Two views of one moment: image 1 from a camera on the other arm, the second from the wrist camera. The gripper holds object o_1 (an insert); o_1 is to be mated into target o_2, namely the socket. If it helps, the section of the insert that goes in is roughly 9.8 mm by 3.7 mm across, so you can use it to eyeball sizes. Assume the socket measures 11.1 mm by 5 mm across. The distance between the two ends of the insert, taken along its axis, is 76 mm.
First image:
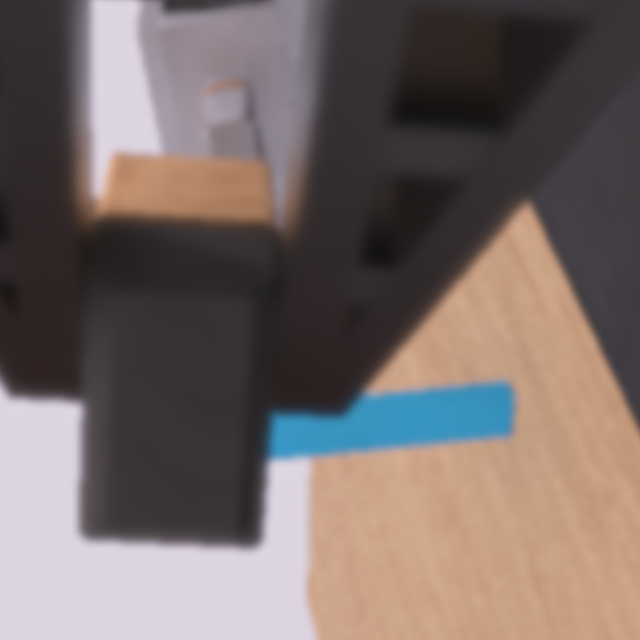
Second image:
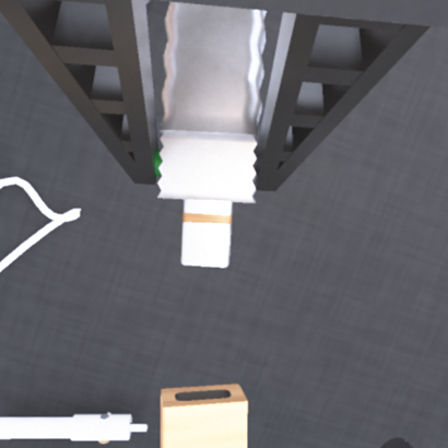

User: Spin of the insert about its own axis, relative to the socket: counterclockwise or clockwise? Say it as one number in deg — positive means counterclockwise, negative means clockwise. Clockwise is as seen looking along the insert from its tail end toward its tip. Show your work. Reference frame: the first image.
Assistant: Across its tip, its midline runs from (217, 183) to (262, 175)
Matched to the socket, that would run from (216, 178) to (263, 181)
So it's rolled about 14° clockwise
Final answer: -14
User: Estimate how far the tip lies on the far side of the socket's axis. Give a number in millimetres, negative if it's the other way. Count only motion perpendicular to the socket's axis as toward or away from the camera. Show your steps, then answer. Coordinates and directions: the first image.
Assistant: The first image: tip at (240, 179), socket at (184, 283)
The second image: tip at (205, 264), socket at (203, 395)
Let g be the gap along the axis, d the offset away from the first image's camera, and s the offset to the right in the first image
s ≈ 3.8 mm
In the first image it looks 8.0 mm out along the axis: 0.29 g - 0.96 d + 0.05 s = 8.0
In the second image it looks 25.4 mm out along the axis: 0.94 g - 0.02 d + 0.35 s = 25.4
Solving: g = 25.6 mm, d = -0.4 mm
Final answer: -0.4
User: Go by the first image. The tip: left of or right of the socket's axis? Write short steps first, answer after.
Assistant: Tip at (240, 179), socket at (184, 283)
Gap along the axis ≈ 25.6 mm
Pushed straight in, it lands at (244, 277)
Its miss has a component of 60.0 px right
Scale that way ≈ 15.82 px/mm
Offset = 60.0 / 15.82 = 3.8 mm
Final answer: right
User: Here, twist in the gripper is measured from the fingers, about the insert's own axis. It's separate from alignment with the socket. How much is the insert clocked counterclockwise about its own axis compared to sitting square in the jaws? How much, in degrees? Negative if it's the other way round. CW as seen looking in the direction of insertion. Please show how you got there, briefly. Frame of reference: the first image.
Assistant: Across its tip, its midline runs from (217, 183) to (262, 175)
Square in the fingers, that would run from (216, 180) to (263, 178)
So it's rolled about 8° clockwise
Final answer: -8
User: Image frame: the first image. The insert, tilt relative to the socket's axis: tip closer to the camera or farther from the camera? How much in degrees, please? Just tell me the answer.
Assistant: farther, 2°
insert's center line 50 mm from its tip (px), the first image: (234, 35)
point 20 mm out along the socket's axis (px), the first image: (188, 203)
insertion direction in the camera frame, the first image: [0.06, 0.40, -0.92]
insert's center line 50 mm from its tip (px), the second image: (217, 19)
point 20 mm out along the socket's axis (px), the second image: (203, 295)
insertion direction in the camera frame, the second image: [-0.01, 1.00, 0.03]
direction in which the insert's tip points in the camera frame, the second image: [-0.05, 1.00, 0.03]
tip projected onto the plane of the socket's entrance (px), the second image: (204, 388)
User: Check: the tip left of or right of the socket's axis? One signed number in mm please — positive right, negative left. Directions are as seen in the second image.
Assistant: 0.2
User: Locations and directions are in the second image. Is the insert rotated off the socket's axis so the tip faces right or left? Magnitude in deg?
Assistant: left, 2°
